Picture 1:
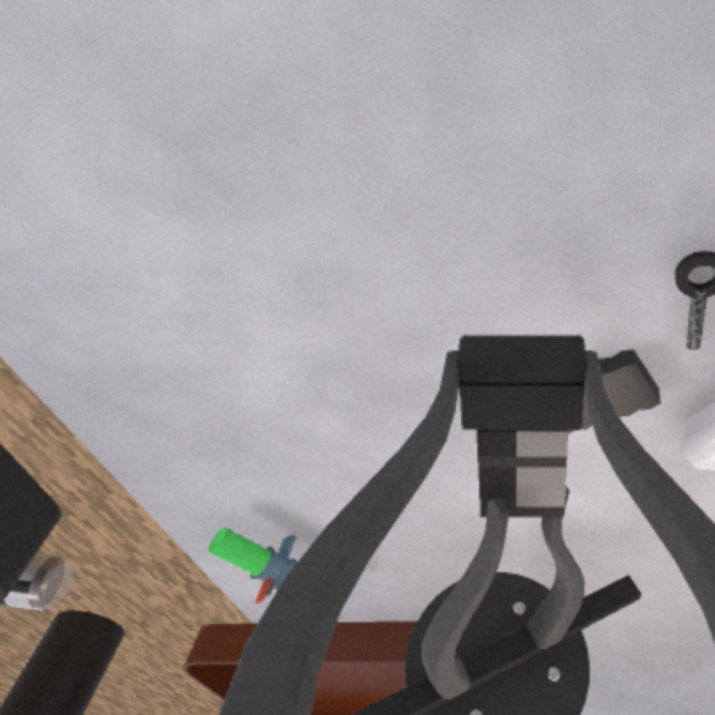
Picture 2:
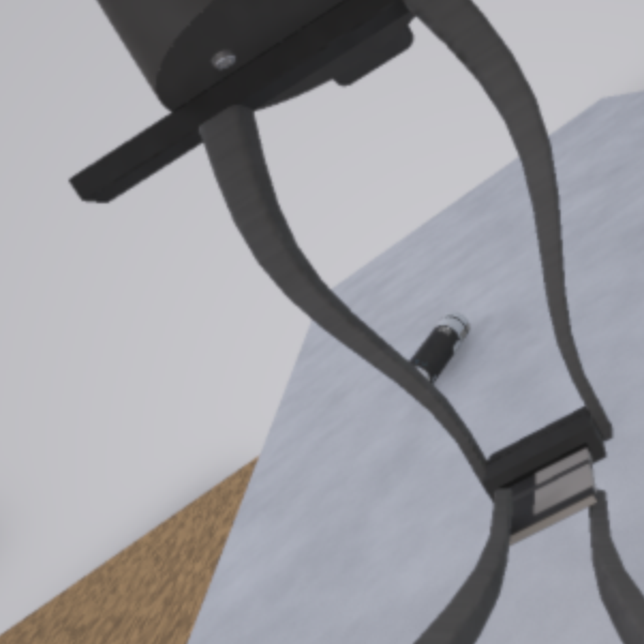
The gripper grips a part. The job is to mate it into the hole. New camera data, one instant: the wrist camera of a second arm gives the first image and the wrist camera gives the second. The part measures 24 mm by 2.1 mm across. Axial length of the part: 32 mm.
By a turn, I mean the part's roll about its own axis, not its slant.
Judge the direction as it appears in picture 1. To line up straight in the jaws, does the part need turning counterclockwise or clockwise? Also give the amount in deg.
29° counterclockwise
